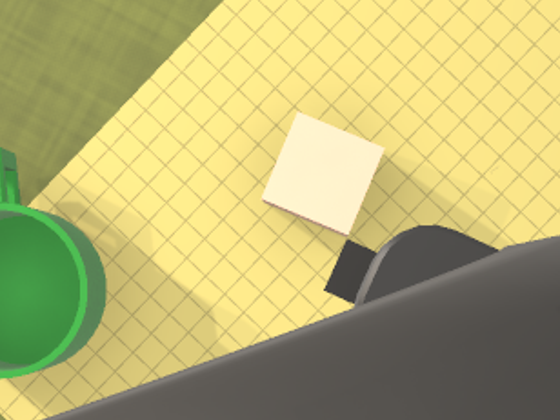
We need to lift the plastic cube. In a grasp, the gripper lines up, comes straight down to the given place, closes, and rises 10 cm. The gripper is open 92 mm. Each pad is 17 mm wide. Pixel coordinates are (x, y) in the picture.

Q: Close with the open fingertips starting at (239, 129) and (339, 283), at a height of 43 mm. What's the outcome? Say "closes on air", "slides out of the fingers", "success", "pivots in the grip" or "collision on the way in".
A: slides out of the fingers
